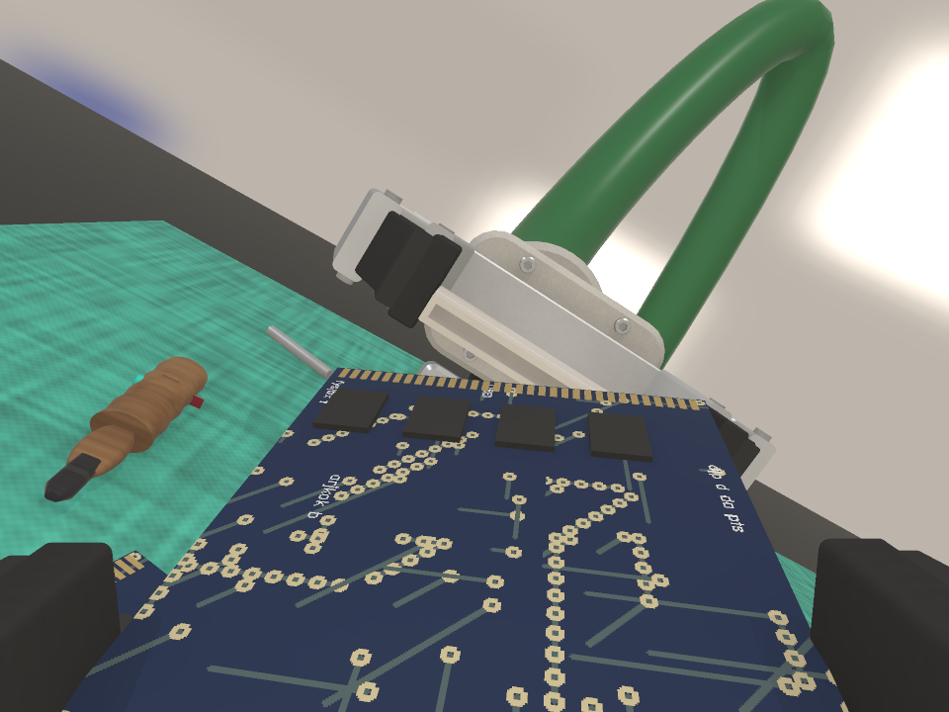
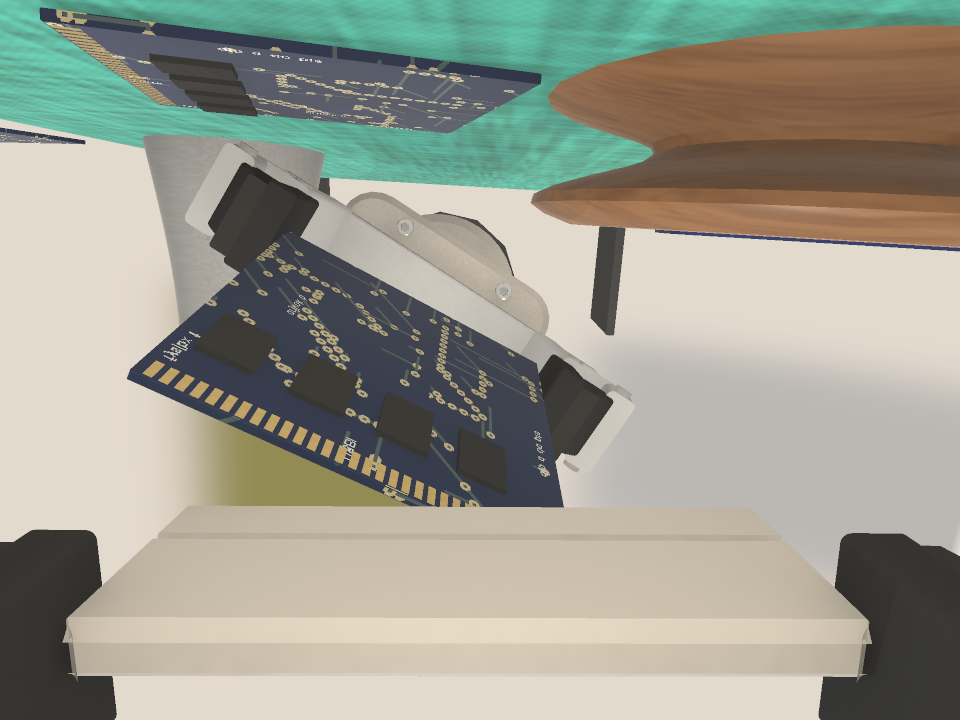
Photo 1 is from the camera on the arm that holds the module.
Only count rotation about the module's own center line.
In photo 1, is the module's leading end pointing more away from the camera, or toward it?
Away

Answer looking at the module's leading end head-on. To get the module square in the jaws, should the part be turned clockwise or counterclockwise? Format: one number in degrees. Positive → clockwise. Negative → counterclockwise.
2

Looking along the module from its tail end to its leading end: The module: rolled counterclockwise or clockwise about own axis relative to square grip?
Clockwise

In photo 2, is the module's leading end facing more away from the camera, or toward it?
Toward

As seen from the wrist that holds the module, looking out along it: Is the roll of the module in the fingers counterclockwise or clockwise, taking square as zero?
Clockwise

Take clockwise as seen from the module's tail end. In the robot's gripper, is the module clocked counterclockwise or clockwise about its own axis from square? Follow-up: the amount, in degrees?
Clockwise, 2 deg
